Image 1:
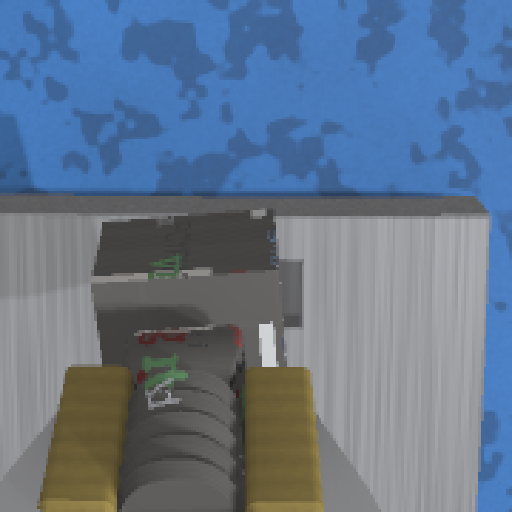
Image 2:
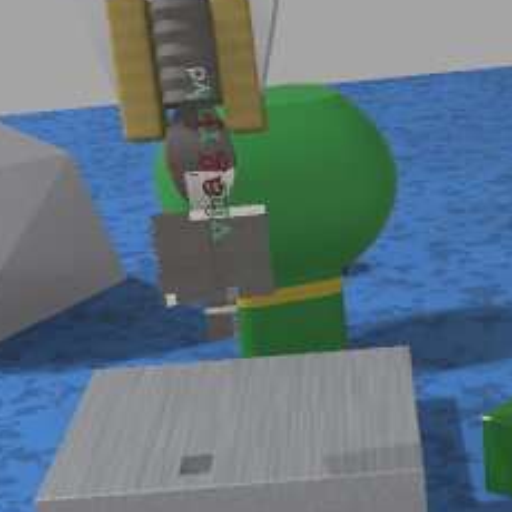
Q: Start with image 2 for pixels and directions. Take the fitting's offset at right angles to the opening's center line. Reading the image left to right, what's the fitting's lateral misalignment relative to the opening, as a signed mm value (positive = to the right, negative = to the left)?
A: +7.8 mm
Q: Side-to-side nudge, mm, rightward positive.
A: -7.8 mm
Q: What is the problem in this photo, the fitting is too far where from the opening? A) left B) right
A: B
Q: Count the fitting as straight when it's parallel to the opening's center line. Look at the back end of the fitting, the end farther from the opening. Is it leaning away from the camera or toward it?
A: Away
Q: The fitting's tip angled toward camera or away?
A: toward
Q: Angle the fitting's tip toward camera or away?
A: away
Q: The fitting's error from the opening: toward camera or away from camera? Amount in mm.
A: Toward camera, 11.1 mm.
